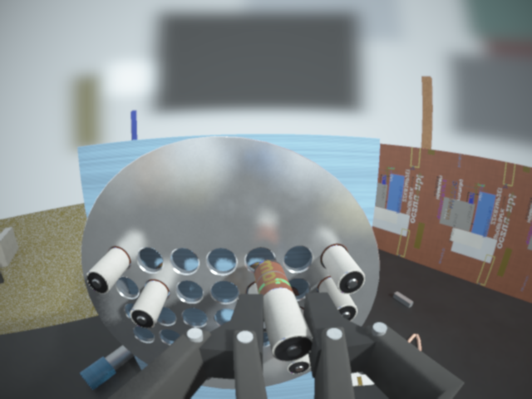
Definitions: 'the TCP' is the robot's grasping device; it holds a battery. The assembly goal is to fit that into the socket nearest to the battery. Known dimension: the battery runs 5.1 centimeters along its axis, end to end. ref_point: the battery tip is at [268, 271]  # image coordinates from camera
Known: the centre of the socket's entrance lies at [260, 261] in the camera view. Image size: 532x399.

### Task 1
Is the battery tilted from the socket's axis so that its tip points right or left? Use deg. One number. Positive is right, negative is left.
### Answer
-4.7

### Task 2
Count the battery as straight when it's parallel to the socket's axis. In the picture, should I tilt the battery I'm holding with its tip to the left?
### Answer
No

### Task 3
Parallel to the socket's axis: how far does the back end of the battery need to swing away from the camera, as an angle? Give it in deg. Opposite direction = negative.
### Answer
-0.8

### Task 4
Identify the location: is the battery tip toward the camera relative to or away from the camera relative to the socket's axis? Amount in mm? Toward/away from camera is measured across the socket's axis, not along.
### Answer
0 mm

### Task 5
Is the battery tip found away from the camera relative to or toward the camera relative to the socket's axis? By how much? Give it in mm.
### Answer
0 mm

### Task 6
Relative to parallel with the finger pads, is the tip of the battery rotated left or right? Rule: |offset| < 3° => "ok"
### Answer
left

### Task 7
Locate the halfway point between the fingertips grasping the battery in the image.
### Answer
[283, 309]

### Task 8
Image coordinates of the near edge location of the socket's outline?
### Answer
[258, 248]

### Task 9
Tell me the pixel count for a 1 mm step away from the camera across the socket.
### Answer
1.6

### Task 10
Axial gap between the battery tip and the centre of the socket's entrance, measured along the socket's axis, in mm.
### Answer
12 mm

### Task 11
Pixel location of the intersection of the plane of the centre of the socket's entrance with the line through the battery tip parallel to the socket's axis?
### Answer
[266, 260]

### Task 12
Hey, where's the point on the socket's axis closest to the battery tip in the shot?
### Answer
[261, 273]
